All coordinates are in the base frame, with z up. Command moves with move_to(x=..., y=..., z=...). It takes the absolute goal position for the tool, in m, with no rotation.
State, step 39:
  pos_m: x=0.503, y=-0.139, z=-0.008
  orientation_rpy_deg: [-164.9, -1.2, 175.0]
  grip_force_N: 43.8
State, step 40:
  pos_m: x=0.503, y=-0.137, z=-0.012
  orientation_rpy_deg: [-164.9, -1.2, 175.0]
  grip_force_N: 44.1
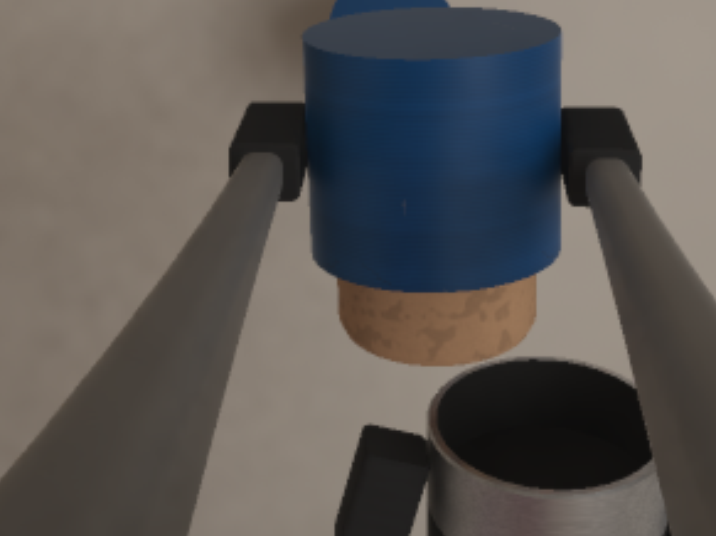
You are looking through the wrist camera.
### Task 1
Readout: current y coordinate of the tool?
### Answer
-0.137 m
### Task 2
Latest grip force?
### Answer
44.1 N
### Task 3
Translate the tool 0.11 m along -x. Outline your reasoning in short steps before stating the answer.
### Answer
Now at x=0.503, y=-0.137, z=-0.012
Move by x=-0.110, y=0.000, z=0.000
x: 0.503 - 0.110 = 0.393
y: -0.137 + 0.000 = -0.137
z: -0.012 + 0.000 = -0.012
Answer: move_to(x=0.393, y=-0.137, z=-0.012)
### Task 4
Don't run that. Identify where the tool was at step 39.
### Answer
x=0.503, y=-0.139, z=-0.008
